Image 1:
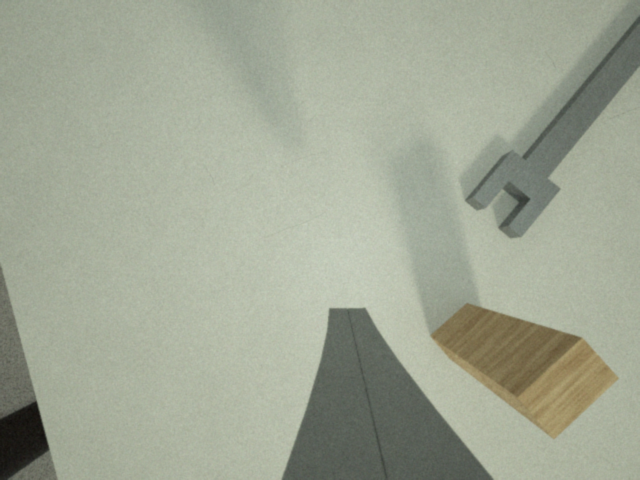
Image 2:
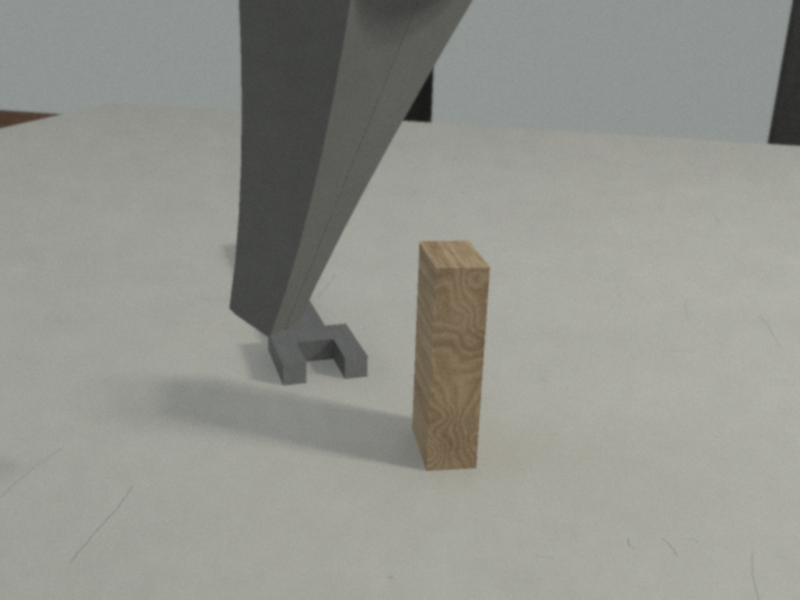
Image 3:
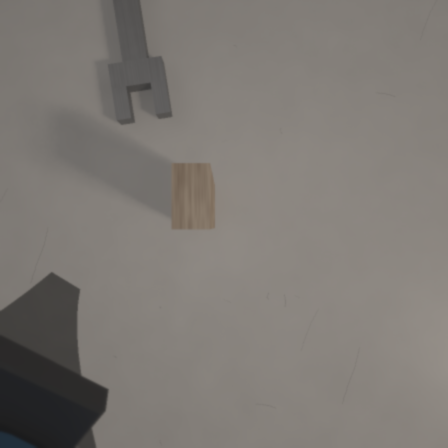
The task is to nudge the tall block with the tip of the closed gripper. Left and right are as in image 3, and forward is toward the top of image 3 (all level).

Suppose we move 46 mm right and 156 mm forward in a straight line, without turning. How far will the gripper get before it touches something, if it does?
All the way
